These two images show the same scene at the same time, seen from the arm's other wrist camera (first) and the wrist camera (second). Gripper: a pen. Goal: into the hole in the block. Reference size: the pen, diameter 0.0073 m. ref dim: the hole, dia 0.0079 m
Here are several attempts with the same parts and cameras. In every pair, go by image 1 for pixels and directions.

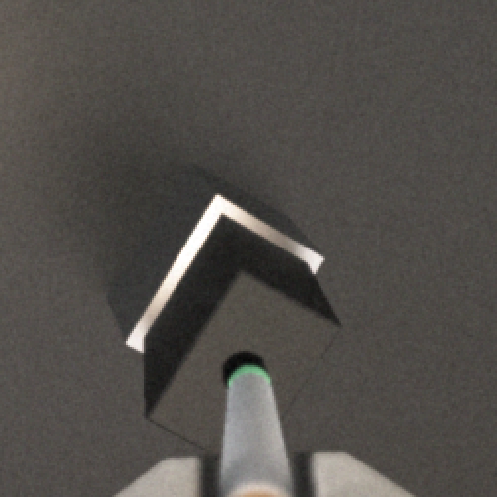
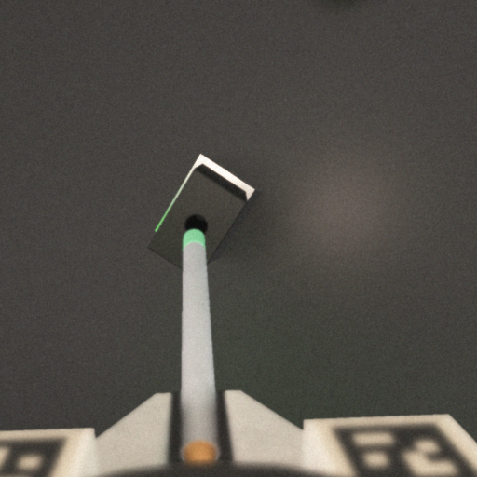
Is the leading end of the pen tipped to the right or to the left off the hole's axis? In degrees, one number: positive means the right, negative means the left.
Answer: 1

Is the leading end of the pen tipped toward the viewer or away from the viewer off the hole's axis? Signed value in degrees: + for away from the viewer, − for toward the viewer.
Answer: 15

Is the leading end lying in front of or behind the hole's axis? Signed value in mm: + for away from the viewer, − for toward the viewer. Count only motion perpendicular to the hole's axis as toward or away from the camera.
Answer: -2.2

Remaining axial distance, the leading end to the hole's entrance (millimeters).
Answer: 12.0 mm

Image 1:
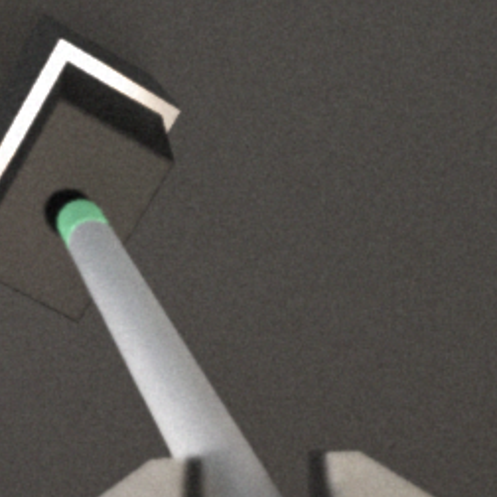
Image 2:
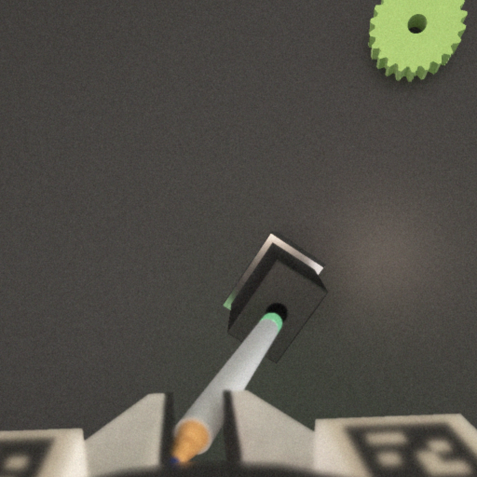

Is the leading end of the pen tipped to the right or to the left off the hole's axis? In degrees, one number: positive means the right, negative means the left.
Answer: -11

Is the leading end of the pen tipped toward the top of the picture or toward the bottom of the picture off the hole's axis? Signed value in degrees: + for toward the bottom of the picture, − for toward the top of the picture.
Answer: -3

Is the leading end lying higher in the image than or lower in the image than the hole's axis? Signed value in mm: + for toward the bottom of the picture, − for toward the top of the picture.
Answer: -0.9

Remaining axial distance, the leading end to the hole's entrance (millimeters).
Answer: 8.0 mm

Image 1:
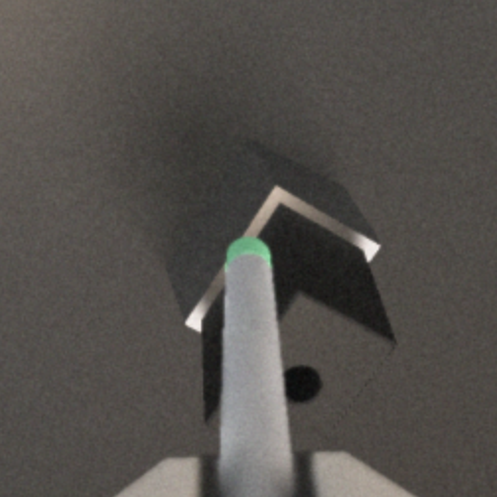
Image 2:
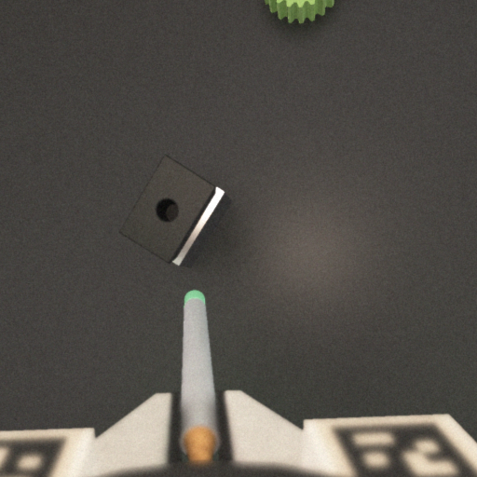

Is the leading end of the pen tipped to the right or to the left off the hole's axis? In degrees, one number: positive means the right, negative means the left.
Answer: 1

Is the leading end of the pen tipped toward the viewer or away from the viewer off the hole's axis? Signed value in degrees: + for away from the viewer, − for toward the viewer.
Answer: 8

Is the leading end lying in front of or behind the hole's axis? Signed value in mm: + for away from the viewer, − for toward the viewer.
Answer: -32.9

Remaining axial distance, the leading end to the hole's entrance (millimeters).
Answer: 10.8 mm

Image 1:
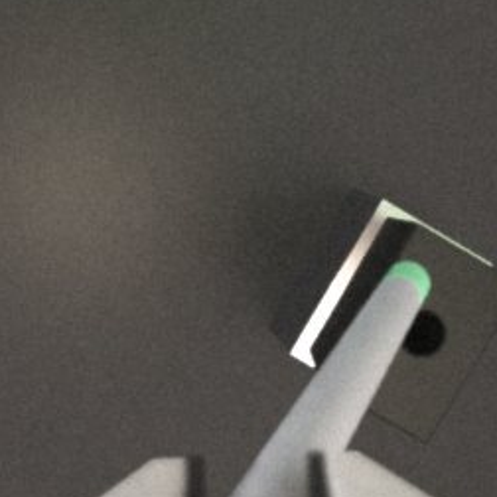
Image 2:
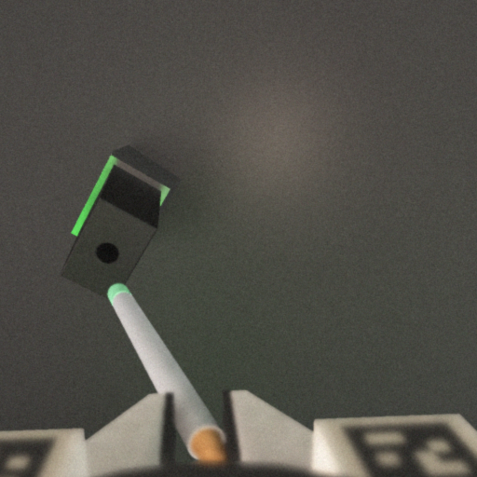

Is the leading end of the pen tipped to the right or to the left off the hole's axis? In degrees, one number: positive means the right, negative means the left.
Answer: 16

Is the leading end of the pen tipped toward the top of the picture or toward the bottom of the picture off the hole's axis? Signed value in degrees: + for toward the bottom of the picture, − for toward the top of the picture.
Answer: -9

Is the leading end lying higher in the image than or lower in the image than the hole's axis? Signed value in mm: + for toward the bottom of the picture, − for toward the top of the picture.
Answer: -10.1

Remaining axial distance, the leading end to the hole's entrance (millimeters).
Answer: 10.7 mm

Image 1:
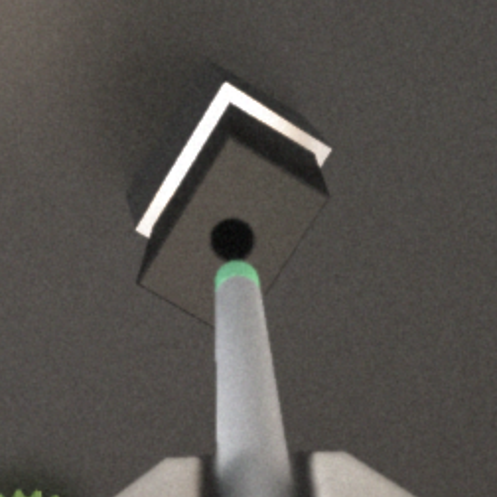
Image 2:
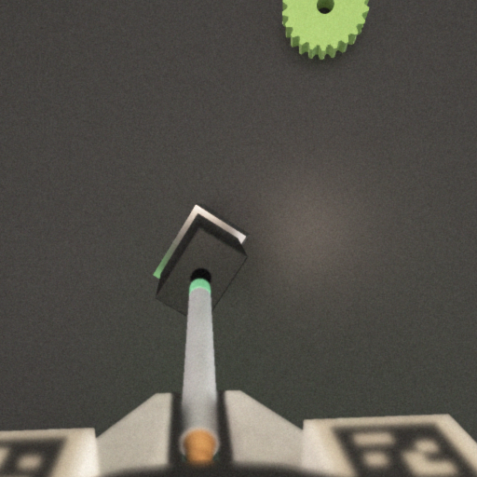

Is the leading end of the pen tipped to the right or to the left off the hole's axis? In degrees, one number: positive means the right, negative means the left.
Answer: -1

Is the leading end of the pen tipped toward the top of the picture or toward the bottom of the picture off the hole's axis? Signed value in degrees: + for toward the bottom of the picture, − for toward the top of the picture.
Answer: 3

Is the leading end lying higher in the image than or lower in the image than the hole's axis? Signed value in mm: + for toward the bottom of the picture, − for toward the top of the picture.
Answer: 1.6

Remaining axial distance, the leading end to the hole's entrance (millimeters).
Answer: 20.8 mm
